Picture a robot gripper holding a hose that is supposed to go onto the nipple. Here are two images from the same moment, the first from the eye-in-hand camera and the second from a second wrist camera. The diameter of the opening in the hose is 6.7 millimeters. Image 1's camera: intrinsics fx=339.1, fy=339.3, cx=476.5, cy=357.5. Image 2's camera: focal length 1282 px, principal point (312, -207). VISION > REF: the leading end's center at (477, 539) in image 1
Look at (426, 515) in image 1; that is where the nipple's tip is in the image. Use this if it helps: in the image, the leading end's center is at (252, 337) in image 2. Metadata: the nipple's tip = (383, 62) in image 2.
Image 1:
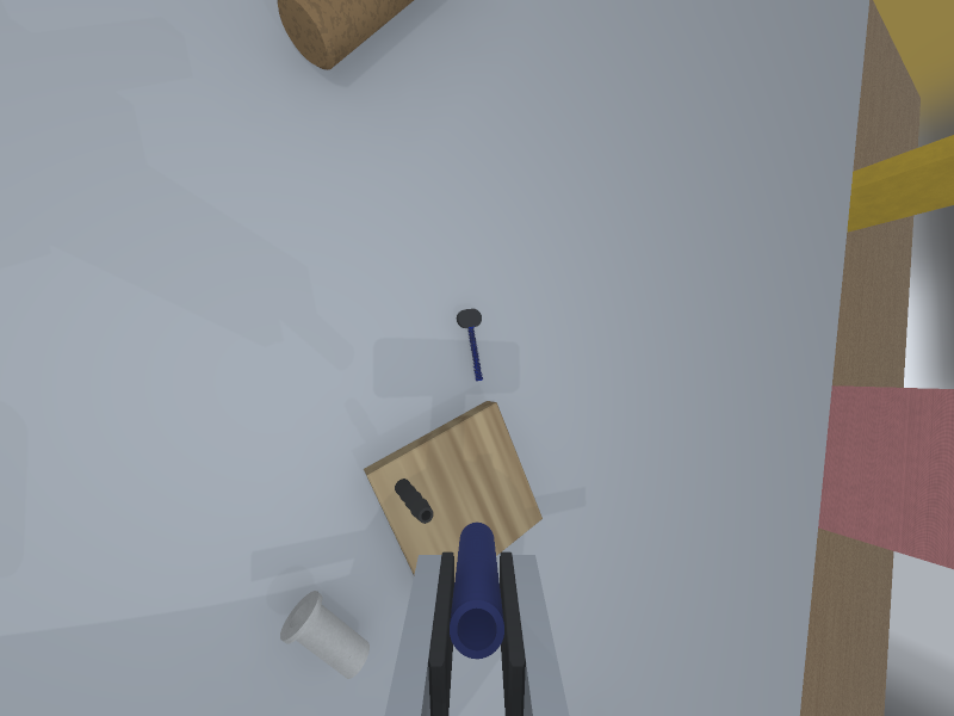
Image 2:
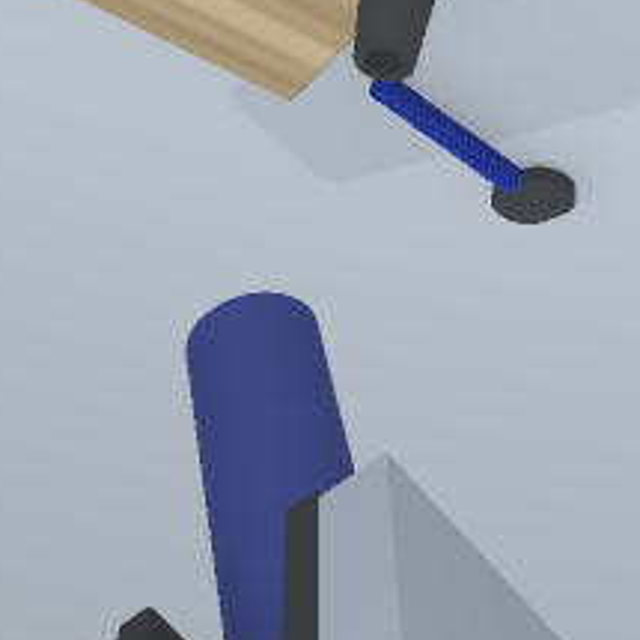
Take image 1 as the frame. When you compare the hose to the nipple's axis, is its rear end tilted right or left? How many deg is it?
left, 26.4°
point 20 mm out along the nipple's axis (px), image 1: (450, 544)
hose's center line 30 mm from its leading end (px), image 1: (477, 613)
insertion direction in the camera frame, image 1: [-0.45, 0.03, 0.89]
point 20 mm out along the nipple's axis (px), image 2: (336, 306)
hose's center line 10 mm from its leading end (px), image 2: (277, 471)
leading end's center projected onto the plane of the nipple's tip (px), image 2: (312, 86)
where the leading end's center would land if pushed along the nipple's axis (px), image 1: (447, 510)
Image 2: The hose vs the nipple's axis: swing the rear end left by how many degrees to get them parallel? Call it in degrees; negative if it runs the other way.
20.8
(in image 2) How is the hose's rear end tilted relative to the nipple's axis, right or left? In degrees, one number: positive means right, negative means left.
20.8
